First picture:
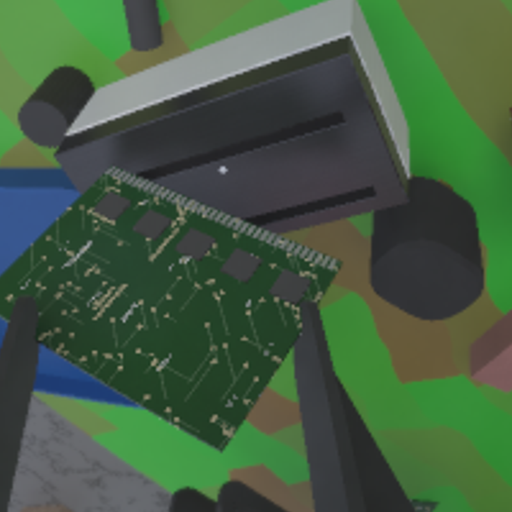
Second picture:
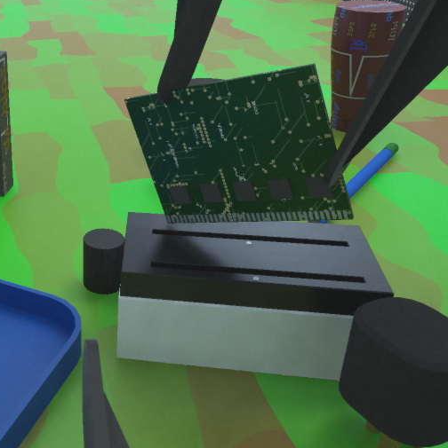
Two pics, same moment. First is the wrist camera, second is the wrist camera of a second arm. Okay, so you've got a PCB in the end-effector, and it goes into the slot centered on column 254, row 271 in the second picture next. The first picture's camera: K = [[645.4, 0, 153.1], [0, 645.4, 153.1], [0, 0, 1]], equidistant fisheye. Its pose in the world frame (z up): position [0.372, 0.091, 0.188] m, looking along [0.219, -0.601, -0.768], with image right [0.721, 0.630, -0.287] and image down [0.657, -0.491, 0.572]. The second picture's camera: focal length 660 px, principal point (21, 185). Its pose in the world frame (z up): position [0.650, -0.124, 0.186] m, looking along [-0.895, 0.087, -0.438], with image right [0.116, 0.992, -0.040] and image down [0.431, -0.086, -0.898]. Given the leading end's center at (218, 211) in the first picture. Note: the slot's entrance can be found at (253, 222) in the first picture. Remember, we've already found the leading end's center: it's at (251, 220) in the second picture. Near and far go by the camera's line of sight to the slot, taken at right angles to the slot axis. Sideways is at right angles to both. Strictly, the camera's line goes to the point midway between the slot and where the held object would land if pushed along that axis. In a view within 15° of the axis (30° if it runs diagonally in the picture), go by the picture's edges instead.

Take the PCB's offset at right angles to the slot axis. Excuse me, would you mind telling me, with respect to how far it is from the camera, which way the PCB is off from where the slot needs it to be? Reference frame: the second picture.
Too far from the camera

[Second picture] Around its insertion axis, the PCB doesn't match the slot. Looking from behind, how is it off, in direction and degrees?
Clockwise by 27°

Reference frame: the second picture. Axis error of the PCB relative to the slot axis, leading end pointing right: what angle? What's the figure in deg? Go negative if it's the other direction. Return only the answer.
21

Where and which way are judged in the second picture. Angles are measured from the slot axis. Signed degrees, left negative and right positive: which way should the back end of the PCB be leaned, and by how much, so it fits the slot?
+21°

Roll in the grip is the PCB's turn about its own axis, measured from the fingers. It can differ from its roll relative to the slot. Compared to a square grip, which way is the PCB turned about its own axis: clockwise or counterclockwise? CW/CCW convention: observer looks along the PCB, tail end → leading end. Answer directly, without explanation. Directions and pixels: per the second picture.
Counterclockwise

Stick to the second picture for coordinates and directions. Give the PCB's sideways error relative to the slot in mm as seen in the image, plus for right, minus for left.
-3 mm

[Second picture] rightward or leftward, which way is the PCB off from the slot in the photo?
leftward

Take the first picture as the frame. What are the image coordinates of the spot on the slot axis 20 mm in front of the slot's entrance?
(240, 268)

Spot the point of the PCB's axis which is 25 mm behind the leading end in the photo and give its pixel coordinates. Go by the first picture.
(167, 274)

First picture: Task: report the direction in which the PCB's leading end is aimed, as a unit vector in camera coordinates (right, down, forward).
[0.58, -0.59, 0.56]

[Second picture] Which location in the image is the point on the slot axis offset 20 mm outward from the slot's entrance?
(260, 226)

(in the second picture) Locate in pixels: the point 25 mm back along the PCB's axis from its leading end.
(234, 164)

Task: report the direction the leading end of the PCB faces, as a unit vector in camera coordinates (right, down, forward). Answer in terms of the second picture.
[0.37, 0.88, 0.30]

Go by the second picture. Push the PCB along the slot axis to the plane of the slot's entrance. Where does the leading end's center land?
(248, 249)

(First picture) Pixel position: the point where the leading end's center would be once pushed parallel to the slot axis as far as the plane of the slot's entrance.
(227, 182)
